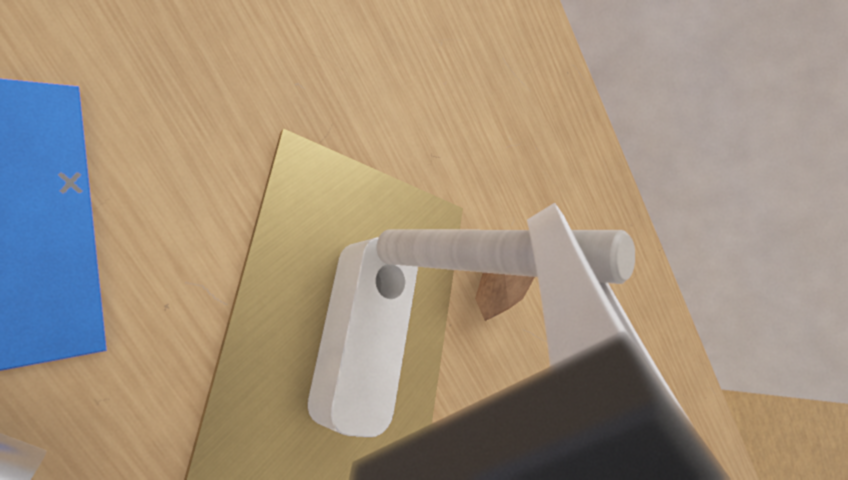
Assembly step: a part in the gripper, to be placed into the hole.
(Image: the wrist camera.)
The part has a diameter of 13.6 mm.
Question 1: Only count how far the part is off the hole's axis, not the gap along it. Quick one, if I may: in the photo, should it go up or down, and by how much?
Down, 13.8 mm
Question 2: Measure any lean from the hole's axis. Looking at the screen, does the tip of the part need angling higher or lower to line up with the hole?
Lower
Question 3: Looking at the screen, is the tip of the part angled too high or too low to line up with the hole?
Too high
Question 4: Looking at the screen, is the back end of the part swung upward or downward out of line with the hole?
downward
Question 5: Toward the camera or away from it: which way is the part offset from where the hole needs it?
Toward
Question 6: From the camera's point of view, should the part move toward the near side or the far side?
Toward the far side.
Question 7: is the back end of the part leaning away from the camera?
yes
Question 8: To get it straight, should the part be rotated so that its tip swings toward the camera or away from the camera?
Away from the camera
